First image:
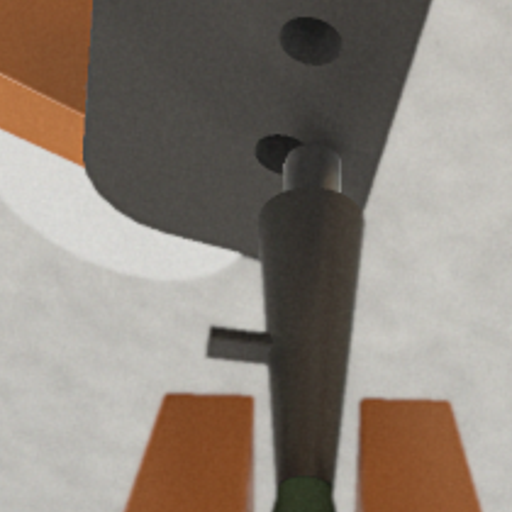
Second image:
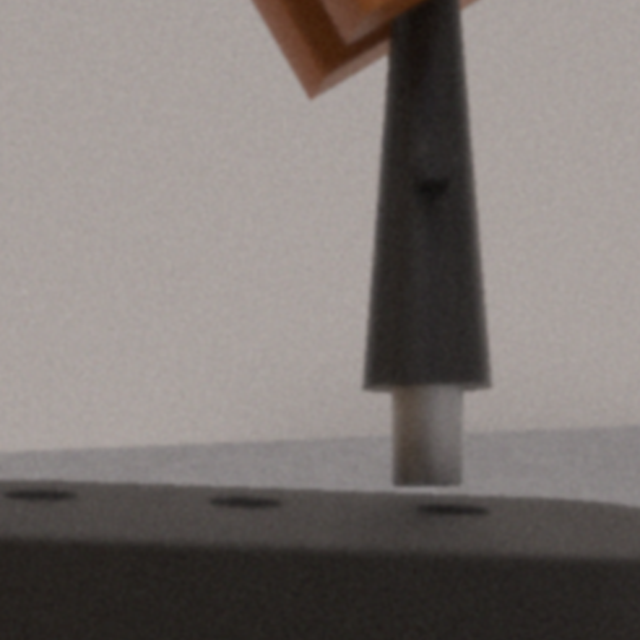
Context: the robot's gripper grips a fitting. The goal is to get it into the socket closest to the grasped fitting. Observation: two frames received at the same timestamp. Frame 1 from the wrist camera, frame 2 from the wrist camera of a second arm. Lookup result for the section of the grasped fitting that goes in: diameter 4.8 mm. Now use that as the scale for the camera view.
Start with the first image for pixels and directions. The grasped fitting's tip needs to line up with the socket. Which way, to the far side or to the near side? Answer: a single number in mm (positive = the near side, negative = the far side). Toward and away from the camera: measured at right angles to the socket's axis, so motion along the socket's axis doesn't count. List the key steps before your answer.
The first image: tip at [313, 162], socket at [283, 155]
The second image: tip at [427, 485], socket at [452, 510]
Let g be the gap along the axis, d the offset away from the first image's camera, and s the offset to the right in the first image
s ≈ 2.6 mm
In the first image it looks -0.1 mm out along the axis: 0.77 g + 0.64 d - 0.01 s = -0.1
In the second image it looks -1.8 mm across the axis (right is positive): 1.0 d - 0.09 s = -1.8
Solving: g = 1.2 mm, d = -1.6 mm
=> -1.6
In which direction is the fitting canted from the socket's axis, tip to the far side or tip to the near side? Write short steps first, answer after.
If it were straight, the fitting would be seen about 50° from end-on
It's seen about 48° from end-on
Its back end leans 50 - 48 = 2° to the near side, so its tip points to the far side
=> far side
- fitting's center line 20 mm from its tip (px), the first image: [308, 356]
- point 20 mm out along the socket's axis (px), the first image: [234, 345]
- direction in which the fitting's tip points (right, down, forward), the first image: [0.02, -0.88, 0.48]
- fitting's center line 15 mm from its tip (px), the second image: [426, 261]
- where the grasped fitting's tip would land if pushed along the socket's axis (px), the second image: [426, 503]
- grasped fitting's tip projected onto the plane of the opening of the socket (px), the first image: [316, 151]
